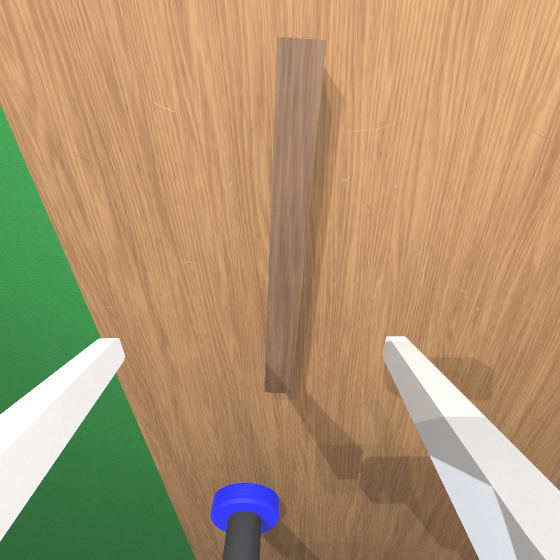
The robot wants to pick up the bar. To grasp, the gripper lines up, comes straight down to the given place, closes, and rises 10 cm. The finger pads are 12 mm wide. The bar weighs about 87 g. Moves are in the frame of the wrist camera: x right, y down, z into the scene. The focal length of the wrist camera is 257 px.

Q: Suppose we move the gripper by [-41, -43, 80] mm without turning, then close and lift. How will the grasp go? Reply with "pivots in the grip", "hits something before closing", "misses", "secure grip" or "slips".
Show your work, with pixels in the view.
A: Open fingertips: [133, 258] and [283, 258]
Their height above the table: 13 mm
Way in: a finger hits the bar at [291, 258].
Answer: hits something before closing

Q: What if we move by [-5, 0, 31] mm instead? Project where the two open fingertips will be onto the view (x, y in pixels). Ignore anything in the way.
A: [148, 331] and [350, 330]

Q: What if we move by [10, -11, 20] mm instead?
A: [167, 314] and [387, 312]

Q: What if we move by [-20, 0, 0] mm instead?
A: [73, 347] and [336, 345]
